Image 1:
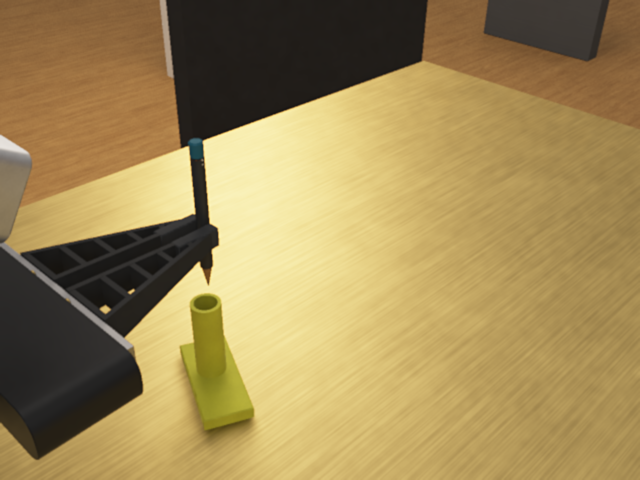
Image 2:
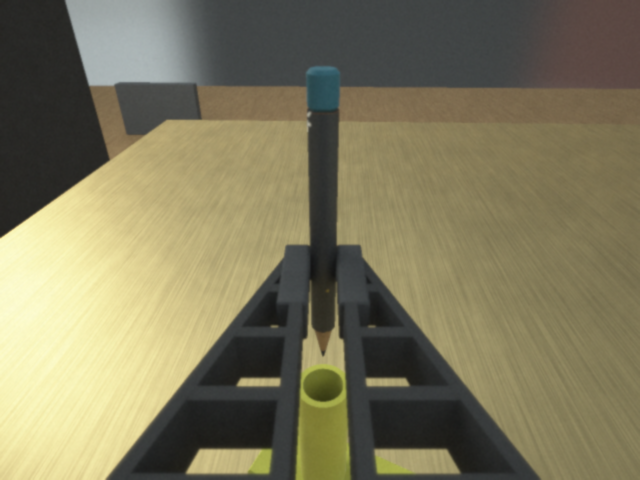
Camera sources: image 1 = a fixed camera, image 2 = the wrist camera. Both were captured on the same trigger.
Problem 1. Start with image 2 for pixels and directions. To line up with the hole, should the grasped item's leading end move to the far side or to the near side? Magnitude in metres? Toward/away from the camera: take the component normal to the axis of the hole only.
near side, 0.0035 m
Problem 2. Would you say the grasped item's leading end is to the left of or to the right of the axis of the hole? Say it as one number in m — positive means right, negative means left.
0.0000
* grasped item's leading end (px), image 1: [208, 285]
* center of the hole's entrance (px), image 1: [205, 302]
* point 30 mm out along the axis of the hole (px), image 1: [202, 264]
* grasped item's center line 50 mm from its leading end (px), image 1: [202, 218]
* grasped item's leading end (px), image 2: [323, 355]
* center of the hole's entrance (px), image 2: [323, 384]
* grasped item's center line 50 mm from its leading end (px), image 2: [323, 242]
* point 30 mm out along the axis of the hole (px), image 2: [323, 326]
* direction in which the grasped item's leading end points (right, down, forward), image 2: [0.00, 0.86, 0.52]
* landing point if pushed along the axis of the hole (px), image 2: [323, 377]
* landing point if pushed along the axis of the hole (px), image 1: [209, 300]
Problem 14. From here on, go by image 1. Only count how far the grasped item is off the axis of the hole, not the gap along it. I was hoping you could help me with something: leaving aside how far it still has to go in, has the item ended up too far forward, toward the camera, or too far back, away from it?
back
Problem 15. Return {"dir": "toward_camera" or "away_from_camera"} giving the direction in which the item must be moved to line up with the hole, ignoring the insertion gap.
{"dir": "toward_camera"}
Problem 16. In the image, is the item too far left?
No
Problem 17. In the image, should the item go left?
Yes
